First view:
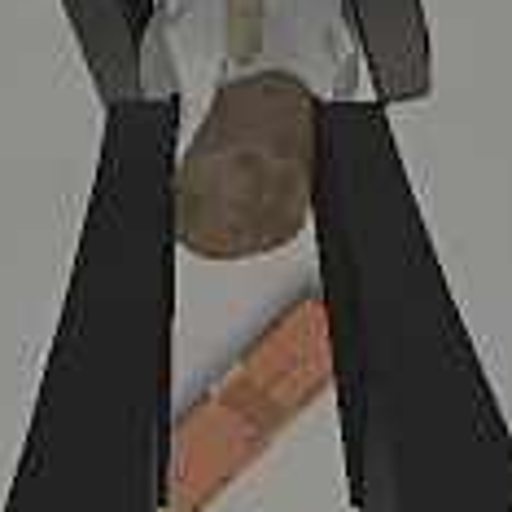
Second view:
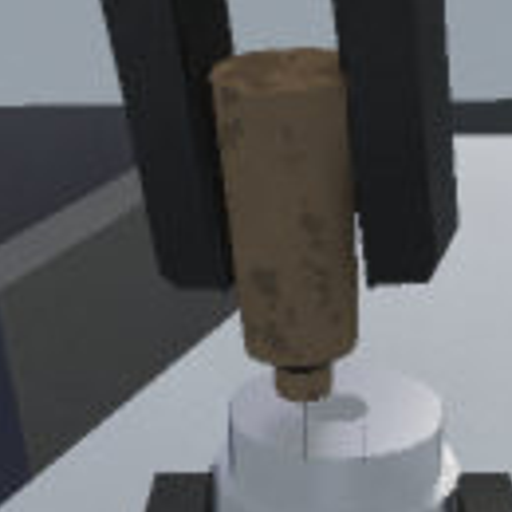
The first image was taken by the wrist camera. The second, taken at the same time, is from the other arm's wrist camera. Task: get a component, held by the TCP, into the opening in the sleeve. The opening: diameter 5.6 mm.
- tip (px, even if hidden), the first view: (268, 98)
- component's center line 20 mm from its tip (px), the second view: (291, 189)

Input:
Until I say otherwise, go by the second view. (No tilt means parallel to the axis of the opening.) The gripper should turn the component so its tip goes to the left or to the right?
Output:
So the tip goes to the left.
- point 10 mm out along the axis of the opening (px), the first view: (229, 141)
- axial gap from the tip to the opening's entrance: 0.20 cm

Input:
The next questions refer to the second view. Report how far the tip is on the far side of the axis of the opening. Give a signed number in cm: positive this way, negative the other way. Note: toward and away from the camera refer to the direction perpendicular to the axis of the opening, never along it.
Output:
-0.01
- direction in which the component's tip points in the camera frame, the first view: [0.10, -0.13, 0.99]

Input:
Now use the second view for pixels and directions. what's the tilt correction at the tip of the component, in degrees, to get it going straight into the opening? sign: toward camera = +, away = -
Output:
+9°
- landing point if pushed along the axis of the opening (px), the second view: (303, 407)
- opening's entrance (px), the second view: (336, 406)
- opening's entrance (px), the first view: (241, 95)
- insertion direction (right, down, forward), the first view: [0.11, -0.30, 0.95]
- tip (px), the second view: (303, 387)
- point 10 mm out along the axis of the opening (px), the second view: (337, 304)
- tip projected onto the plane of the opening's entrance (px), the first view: (270, 89)
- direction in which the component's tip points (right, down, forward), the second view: [0.06, 0.86, 0.50]

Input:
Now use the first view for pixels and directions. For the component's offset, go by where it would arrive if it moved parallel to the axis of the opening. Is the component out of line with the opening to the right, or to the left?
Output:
right

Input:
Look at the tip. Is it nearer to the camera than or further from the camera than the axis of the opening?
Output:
nearer
